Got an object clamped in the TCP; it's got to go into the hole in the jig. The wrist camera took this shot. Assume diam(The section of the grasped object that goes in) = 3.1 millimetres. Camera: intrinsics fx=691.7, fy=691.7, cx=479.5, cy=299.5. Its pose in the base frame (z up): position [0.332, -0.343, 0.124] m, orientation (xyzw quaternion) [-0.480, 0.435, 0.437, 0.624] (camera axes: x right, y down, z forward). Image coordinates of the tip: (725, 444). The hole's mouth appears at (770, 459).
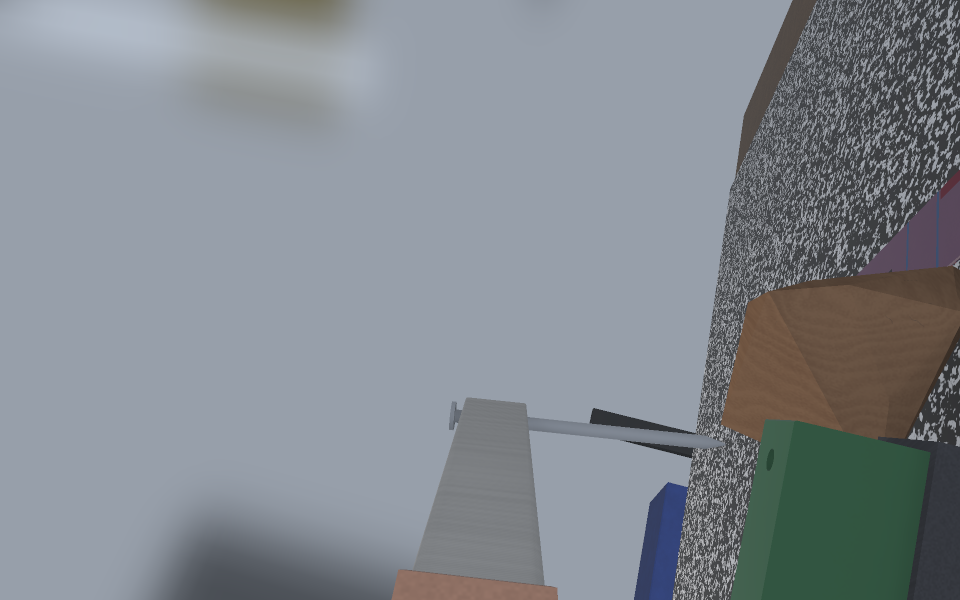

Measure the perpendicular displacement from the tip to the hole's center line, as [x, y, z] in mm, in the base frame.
[-0.9, 4.8, 0.0]
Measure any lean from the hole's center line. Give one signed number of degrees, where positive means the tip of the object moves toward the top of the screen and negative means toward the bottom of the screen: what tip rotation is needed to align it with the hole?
-8
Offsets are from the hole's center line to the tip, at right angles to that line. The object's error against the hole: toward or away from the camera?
Toward
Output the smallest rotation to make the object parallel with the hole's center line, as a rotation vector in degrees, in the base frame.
[-6, 8, 0]
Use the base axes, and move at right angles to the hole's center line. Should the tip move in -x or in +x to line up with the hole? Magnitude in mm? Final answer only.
0.9 mm -x
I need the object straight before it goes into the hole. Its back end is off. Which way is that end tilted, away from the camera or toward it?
Toward the camera.
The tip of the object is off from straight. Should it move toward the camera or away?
toward
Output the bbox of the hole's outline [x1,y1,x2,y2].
[766, 448, 774, 471]
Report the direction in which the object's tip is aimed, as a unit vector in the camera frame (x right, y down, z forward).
[0.99, 0.10, -0.04]
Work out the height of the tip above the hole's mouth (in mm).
11.8
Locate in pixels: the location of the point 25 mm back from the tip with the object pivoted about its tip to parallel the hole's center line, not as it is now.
(619, 418)
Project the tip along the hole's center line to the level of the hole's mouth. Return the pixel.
(776, 457)
